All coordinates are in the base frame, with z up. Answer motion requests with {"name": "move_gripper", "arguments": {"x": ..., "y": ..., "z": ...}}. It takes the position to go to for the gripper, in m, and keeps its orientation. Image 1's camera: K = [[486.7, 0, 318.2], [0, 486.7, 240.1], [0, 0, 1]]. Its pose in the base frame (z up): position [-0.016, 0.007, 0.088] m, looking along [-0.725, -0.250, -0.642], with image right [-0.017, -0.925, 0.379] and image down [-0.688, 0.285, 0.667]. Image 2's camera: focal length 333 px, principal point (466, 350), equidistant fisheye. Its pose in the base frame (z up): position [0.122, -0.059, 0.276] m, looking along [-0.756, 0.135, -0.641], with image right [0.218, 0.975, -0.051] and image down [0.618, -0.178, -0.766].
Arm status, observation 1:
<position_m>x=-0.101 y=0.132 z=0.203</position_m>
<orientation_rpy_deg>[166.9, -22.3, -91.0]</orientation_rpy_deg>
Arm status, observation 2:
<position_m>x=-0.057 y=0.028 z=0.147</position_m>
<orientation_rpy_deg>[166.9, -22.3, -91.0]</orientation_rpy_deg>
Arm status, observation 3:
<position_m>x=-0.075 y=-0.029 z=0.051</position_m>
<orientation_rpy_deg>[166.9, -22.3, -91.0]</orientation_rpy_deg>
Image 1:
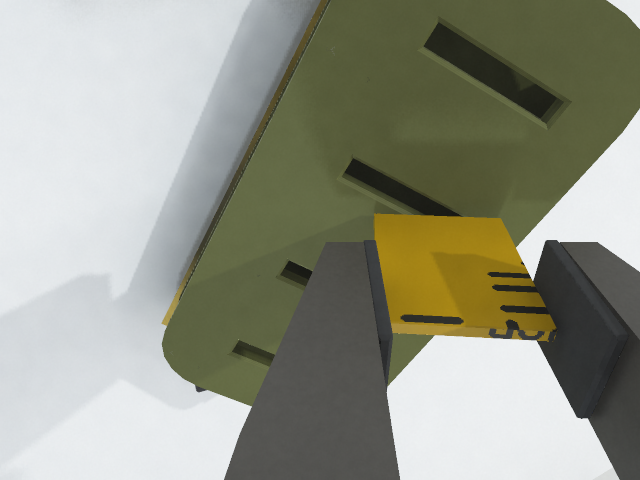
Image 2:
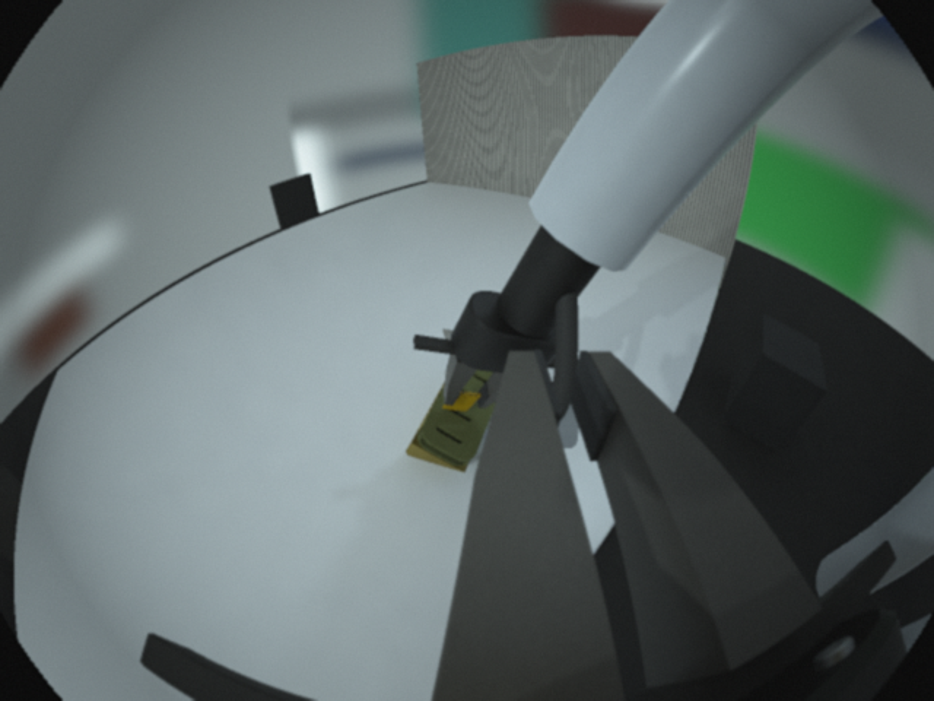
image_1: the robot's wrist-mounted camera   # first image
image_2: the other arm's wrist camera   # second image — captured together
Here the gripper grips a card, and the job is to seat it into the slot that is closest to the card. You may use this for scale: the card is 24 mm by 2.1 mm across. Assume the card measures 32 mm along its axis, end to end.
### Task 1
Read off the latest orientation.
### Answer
[166.9, -22.3, -91.0]
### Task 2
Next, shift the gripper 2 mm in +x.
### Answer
{"name": "move_gripper", "arguments": {"x": -0.073, "y": -0.029, "z": 0.051}}
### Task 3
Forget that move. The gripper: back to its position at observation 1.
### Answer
{"name": "move_gripper", "arguments": {"x": -0.101, "y": 0.132, "z": 0.203}}
